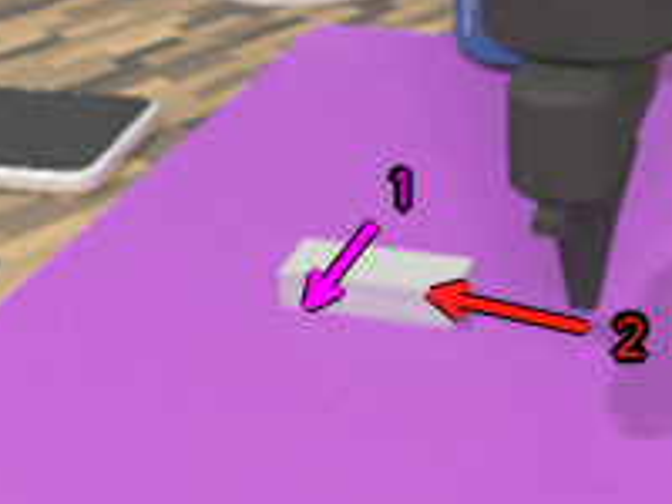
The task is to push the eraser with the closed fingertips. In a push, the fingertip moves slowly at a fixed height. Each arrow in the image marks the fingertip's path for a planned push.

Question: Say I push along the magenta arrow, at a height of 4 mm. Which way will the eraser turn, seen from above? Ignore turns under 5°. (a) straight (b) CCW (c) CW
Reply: b
